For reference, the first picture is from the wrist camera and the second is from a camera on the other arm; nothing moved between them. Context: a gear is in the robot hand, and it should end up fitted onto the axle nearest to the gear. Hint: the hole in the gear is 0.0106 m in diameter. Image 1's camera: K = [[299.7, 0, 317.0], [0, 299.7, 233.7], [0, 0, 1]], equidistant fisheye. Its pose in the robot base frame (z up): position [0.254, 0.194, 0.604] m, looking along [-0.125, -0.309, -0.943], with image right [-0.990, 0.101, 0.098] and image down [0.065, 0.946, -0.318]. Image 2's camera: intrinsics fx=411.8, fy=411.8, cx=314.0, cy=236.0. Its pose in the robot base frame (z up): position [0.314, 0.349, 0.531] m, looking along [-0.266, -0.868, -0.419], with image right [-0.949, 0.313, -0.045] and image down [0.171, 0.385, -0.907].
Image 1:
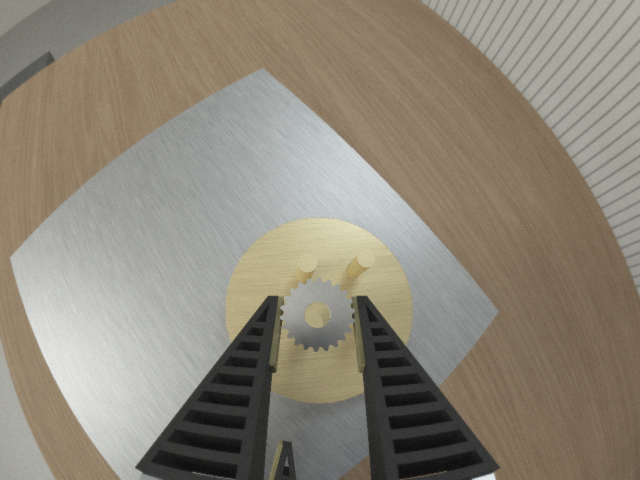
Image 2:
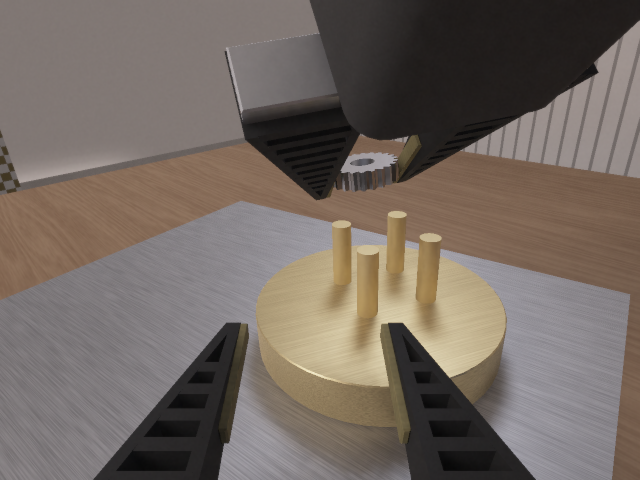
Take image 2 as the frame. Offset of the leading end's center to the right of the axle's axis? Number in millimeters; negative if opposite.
-1.9
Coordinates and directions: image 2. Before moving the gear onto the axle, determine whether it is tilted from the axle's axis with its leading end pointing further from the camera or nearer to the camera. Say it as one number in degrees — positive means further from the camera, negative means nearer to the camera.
+1.4
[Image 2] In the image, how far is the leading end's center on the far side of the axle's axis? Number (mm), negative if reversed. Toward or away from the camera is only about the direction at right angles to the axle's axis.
+2.1
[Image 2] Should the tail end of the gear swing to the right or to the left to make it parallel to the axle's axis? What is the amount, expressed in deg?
Right, 5.5°
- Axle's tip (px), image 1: (313, 323)
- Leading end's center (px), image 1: (317, 315)
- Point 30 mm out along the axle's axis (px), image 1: (319, 322)
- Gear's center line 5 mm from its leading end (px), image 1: (317, 315)
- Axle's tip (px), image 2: (367, 249)
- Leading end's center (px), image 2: (364, 179)
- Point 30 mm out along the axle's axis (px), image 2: (368, 188)
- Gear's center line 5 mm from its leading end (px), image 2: (363, 168)
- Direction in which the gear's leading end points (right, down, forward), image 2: [0.14, 0.89, 0.43]
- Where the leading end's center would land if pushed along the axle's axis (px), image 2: (363, 247)
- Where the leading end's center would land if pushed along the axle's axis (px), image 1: (311, 319)
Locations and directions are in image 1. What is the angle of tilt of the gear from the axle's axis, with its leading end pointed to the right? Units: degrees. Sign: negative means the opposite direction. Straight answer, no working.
+5.6
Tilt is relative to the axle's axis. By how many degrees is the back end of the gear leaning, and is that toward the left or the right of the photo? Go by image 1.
5.6°, toward the left.
